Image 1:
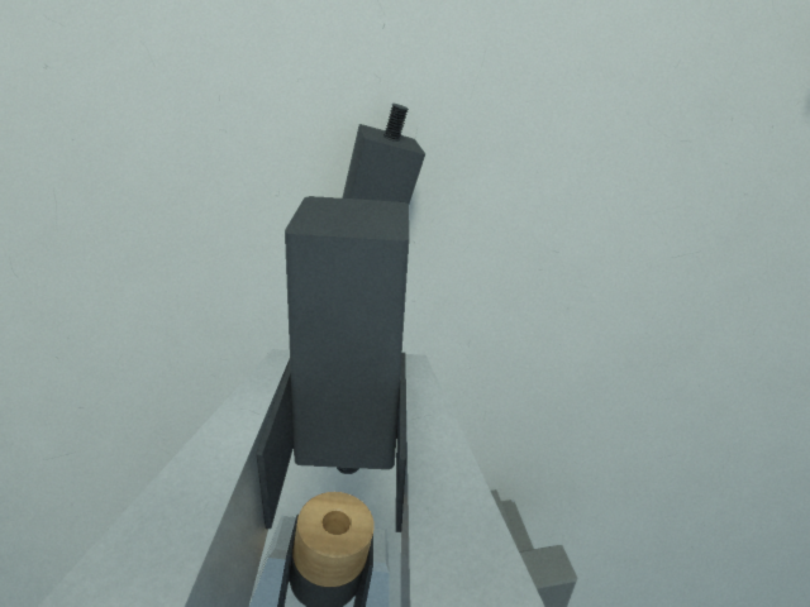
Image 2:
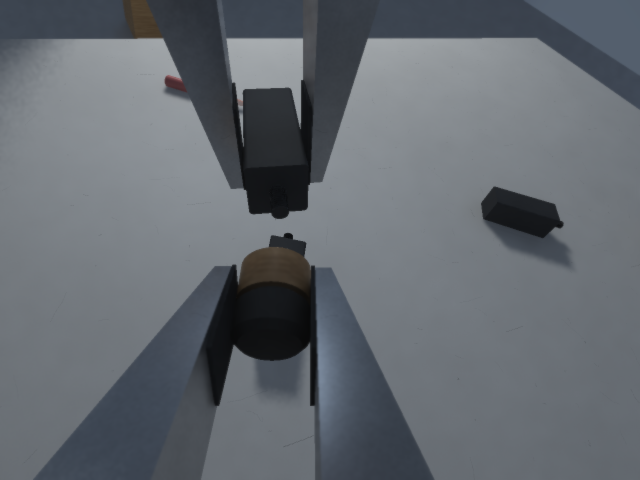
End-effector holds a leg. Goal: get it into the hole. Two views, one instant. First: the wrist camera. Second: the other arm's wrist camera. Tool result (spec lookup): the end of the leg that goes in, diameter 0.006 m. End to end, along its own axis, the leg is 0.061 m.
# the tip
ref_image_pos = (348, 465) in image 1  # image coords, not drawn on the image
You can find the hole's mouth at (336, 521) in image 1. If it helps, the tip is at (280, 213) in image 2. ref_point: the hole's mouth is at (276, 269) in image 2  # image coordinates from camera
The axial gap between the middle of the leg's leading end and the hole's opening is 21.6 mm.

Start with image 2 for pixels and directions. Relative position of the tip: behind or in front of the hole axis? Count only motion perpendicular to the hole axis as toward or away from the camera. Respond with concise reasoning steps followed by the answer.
Image 2: tip at (280, 213), hole at (276, 269)
Image 1: tip at (348, 465), hole at (336, 521)
Let g be the gap along the axis, d the offset away from image 2's camera, and s the offset to the right in image 2
s ≈ -0.2 mm
In image 2 it looks 18.0 mm out along the axis: 0.78 g - 0.63 d = 18.0
In image 1 it looks 12.2 mm out along the axis: 0.63 g + 0.77 d + 0.12 s = 12.2
Solving: g = 21.6 mm, d = -1.8 mm
Answer: in front

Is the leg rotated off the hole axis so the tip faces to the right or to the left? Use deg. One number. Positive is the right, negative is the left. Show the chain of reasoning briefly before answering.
Tip at (280, 213)
50 mm back along its center line: (270, 125)
If it were straight, that would be at (287, 130)
The difference has a component of 17.2 px to the left
At about 2.48 px/mm, that's 17.2 / 2.48 = 6.9 mm
Its back end leans asin(6.9 / 50) = 8° that way, so its tip points to the right
Answer: +8

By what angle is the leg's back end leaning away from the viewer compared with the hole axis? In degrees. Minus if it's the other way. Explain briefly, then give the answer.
Tip at (280, 213)
50 mm back along its center line: (270, 125)
If it were straight, that would be at (287, 130)
The difference has a component of 3.4 px toward the viewer
At about 2.19 px/mm, that's 3.4 / 2.19 = 1.6 mm
Its back end leans asin(1.6 / 50) = 2° that way, so its tip points away from the viewer
Answer: -2

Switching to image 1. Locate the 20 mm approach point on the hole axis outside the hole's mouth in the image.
(348, 464)

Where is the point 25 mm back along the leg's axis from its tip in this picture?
(349, 381)

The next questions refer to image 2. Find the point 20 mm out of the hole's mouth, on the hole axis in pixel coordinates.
(280, 220)

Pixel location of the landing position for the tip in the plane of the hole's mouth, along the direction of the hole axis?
(275, 265)

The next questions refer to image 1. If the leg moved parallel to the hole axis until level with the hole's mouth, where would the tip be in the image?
(335, 527)
